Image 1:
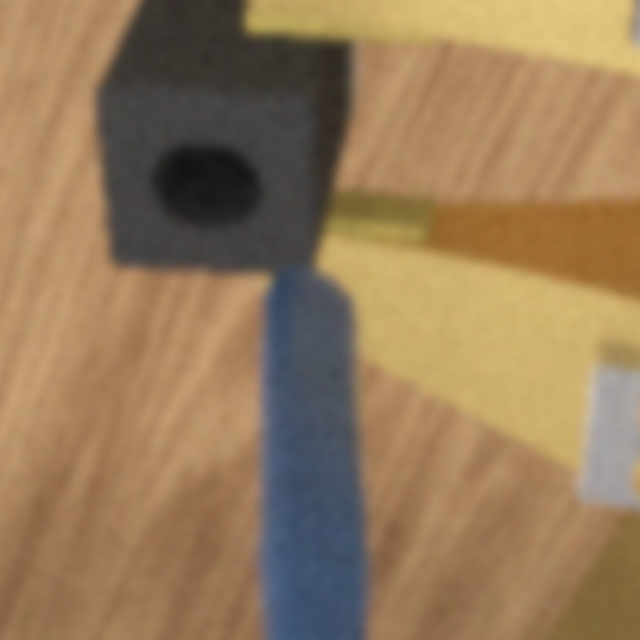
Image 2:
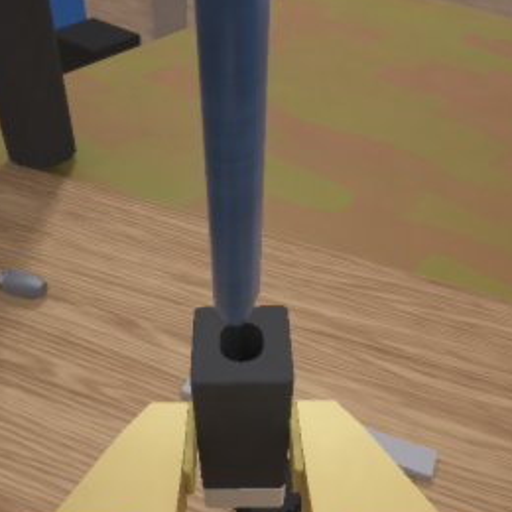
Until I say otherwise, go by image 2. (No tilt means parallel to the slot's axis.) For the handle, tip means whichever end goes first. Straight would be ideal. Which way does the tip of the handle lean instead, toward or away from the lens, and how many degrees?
Away from the lens, 8°

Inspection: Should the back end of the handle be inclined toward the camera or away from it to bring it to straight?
The back end should be inclined 8° away from the camera.

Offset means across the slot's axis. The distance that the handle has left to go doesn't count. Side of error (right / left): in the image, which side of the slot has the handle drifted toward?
Left

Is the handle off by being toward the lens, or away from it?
Toward the lens, 13 mm.

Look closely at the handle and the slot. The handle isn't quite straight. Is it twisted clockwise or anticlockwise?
clockwise

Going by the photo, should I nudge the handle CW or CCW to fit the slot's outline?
Nudge it 19° CCW.
